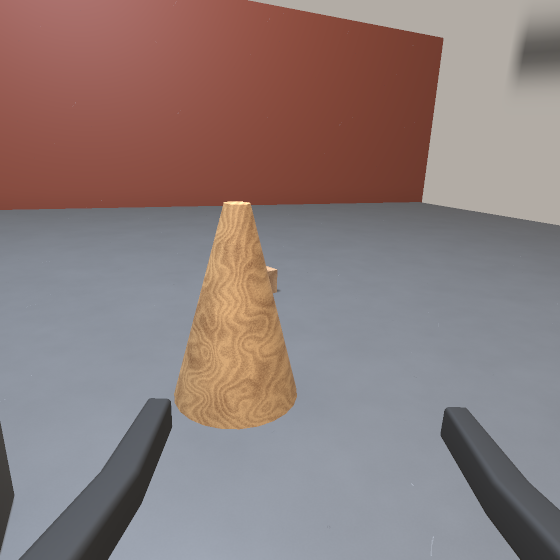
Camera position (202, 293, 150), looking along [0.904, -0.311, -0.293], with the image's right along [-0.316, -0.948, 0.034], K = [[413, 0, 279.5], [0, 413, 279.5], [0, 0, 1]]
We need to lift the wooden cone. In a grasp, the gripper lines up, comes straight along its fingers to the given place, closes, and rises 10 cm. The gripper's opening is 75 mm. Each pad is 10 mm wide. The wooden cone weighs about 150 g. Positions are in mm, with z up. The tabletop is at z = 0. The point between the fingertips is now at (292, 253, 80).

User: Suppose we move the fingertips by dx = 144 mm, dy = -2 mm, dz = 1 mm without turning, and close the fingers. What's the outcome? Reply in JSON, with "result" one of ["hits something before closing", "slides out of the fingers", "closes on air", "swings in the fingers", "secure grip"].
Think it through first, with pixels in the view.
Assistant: Open fingertips: (156, 270) and (283, 274)
Their height above the table: 81 mm
Way in: clear.
The fingers overlap it by 17 mm from their tips.
Width at the pads: 37 mm
Once gripped, the pads press on it about 20° from head-on.
Weight: about 150 g
Center of mass: (236, 339)
The pads can hold that.
Answer: {"result": "secure grip"}

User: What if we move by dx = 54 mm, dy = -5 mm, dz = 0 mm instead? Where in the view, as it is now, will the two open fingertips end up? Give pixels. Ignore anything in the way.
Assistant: (172, 333) and (361, 339)

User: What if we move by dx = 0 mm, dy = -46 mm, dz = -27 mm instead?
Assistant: (317, 462) and (543, 468)

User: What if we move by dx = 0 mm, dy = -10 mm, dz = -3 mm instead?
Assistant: (208, 418) and (469, 425)
